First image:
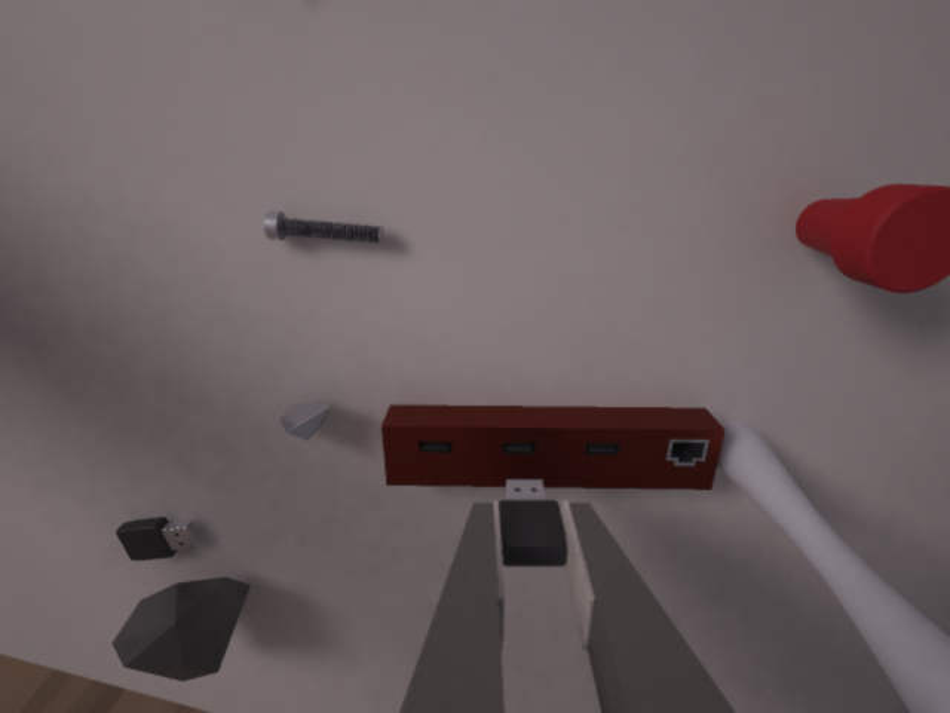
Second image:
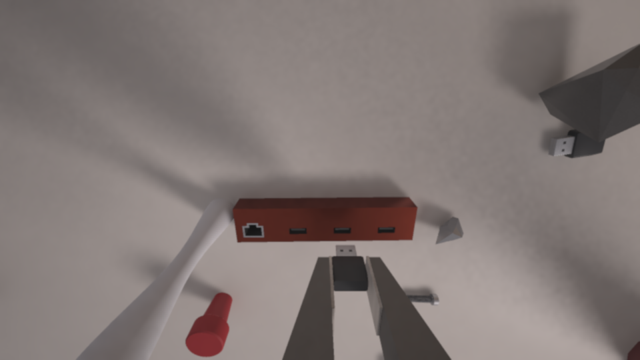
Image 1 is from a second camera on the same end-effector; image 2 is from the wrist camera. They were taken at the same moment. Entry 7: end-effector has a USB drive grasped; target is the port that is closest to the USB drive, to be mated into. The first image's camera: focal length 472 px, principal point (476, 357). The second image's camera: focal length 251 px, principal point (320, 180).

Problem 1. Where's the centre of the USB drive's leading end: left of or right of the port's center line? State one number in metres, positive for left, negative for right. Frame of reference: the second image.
0.0003
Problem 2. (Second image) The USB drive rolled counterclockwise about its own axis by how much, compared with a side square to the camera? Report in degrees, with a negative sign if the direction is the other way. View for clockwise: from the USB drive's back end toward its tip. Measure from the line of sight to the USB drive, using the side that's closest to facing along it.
-9
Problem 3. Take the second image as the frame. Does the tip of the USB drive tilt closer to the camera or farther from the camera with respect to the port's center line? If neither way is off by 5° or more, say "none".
none
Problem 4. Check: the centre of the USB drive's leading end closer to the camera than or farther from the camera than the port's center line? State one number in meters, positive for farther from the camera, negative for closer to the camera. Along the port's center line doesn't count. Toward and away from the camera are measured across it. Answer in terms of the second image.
-0.0008
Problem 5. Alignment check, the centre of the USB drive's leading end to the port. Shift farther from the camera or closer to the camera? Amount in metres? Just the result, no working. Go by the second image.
0.0008 m farther
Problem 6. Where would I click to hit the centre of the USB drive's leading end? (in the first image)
(523, 484)
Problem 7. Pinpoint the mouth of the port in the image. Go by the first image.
(518, 448)
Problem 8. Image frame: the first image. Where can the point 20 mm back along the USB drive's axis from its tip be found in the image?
(530, 526)
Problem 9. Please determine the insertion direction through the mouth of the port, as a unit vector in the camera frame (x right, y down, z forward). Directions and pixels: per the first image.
[0.02, -0.38, 0.92]
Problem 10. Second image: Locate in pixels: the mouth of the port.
(342, 230)
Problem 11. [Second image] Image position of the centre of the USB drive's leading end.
(345, 247)
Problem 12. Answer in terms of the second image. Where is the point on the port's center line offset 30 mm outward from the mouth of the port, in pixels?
(347, 258)
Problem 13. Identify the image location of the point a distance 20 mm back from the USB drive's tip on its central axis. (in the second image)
(348, 270)
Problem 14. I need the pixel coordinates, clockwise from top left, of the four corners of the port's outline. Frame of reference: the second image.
(333, 227), (351, 227), (350, 233), (333, 233)
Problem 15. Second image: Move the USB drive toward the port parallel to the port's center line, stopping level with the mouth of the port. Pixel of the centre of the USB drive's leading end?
(341, 229)
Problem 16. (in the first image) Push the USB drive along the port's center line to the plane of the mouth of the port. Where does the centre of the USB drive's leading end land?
(520, 449)
